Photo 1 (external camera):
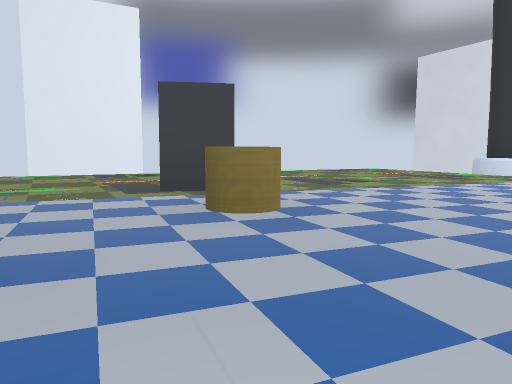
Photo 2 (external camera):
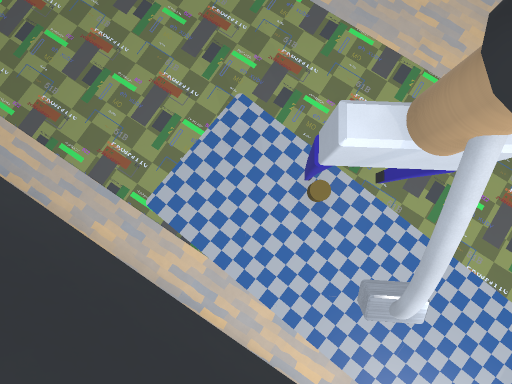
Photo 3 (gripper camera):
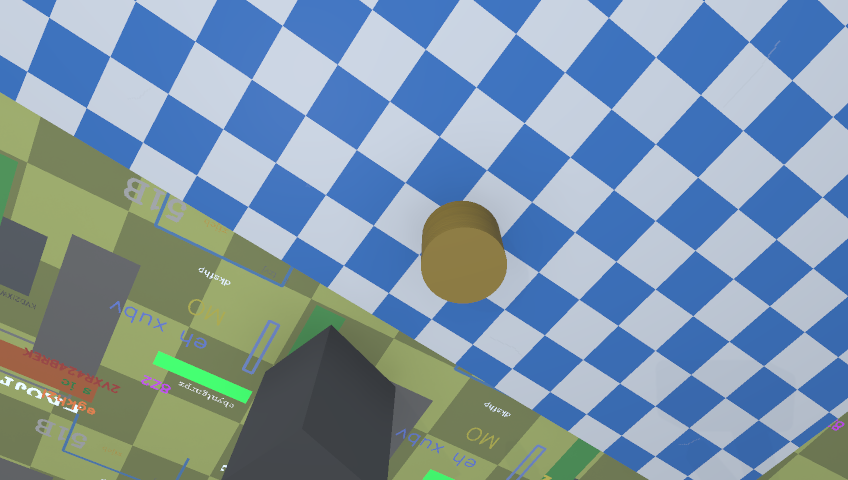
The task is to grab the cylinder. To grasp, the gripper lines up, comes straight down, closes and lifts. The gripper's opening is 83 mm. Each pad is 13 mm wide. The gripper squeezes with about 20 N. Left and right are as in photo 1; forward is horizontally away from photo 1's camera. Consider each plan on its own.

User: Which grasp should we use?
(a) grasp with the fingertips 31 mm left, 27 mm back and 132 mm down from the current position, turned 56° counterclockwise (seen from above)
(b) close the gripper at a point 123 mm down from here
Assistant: (b)
